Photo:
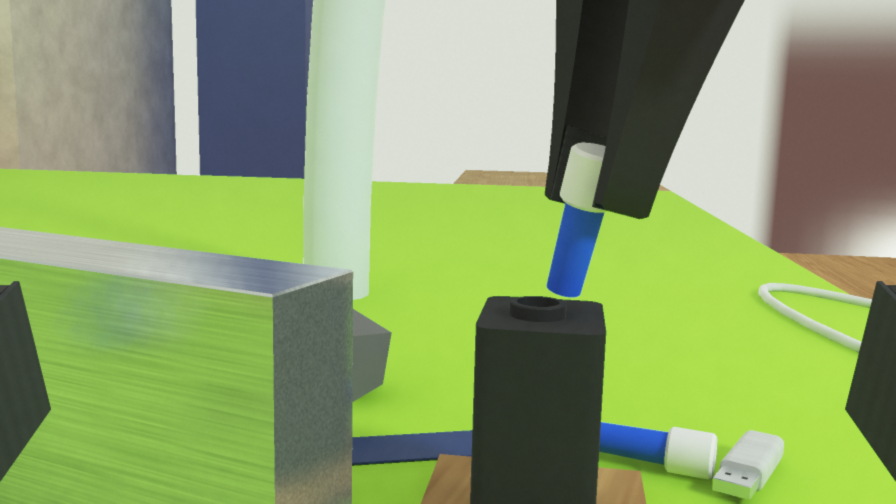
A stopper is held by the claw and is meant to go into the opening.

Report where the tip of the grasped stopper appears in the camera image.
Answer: [563, 289]

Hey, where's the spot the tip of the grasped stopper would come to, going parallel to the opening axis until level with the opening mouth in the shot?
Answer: [563, 294]

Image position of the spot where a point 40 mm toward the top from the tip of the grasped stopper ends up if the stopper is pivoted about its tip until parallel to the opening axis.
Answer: [570, 150]

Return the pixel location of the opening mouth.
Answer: [538, 301]

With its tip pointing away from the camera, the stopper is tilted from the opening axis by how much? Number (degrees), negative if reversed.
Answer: 11

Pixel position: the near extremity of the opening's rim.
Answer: [537, 306]

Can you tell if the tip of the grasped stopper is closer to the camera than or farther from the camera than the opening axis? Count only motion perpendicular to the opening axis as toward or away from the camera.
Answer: farther

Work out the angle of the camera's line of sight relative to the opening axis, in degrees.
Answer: 77°

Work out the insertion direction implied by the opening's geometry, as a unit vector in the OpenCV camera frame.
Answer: [-0.03, 0.98, 0.17]

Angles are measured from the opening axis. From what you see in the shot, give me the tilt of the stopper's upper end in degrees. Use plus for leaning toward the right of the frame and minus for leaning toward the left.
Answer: 11°

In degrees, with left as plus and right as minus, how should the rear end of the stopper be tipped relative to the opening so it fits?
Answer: +11°

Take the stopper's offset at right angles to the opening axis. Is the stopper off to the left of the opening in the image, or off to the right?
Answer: It's off to the right.

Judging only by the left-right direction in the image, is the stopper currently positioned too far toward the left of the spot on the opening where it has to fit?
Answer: No
